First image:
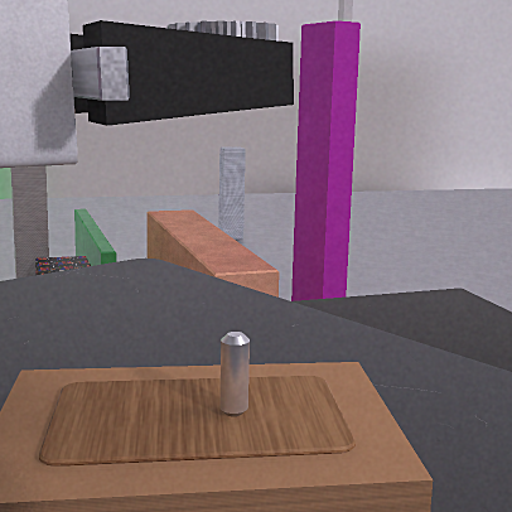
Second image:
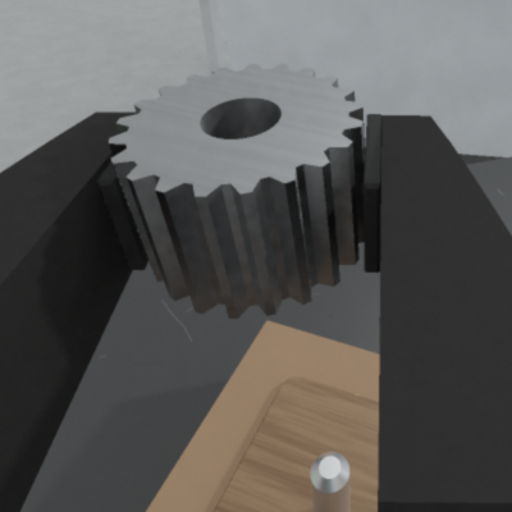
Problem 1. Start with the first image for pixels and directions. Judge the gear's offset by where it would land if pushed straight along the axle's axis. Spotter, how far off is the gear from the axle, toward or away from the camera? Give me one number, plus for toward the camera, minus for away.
-7 mm

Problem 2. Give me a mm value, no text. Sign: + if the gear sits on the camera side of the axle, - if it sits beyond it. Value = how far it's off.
-7

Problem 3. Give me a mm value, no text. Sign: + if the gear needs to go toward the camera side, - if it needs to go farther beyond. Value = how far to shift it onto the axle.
7

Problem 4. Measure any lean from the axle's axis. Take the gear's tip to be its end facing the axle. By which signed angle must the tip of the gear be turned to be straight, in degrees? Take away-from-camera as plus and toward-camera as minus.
+2°

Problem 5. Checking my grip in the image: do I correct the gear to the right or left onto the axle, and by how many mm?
Right, 4 mm

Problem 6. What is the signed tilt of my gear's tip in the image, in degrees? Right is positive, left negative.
3°

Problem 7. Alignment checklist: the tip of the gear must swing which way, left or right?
left

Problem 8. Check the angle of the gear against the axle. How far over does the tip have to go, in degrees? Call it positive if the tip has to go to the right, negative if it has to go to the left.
-3°
